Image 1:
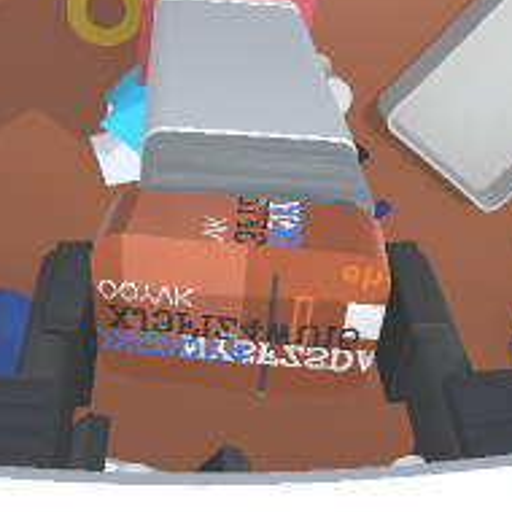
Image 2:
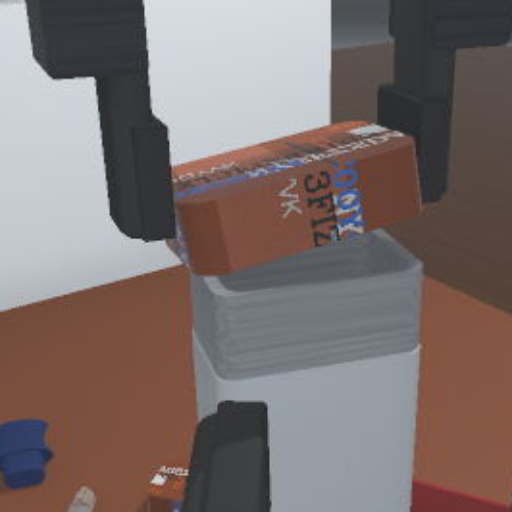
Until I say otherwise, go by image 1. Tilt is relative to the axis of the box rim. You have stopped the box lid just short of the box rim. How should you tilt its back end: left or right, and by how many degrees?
Right, 7°

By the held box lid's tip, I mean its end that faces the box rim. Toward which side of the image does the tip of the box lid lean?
Right

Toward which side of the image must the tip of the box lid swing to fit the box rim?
Left

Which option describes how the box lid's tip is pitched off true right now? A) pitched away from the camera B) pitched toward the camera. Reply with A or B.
A

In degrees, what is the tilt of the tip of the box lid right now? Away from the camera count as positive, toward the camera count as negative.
+6°

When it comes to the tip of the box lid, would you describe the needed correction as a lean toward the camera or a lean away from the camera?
Toward

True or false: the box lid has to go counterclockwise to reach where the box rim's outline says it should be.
False.

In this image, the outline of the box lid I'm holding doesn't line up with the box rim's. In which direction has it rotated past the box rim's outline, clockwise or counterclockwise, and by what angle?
Counterclockwise, 3°.

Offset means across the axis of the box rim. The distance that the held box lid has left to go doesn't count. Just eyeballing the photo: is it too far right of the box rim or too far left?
It's too far left.
